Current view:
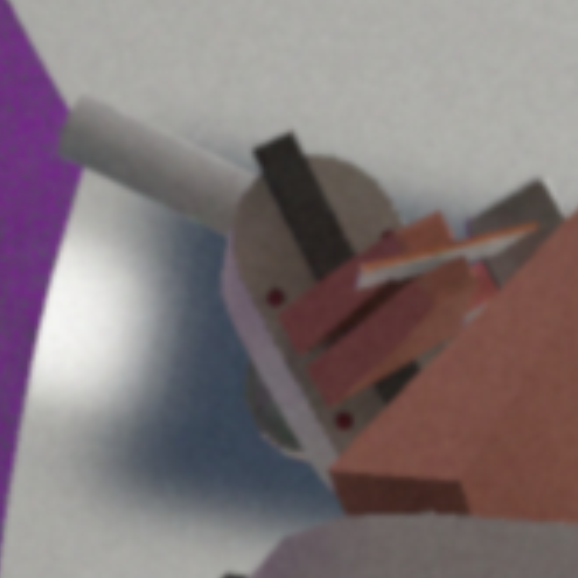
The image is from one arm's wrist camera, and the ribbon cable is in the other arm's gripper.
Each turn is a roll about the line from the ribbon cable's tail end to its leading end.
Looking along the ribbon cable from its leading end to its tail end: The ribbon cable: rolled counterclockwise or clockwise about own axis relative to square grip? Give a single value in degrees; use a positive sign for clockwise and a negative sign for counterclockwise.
14
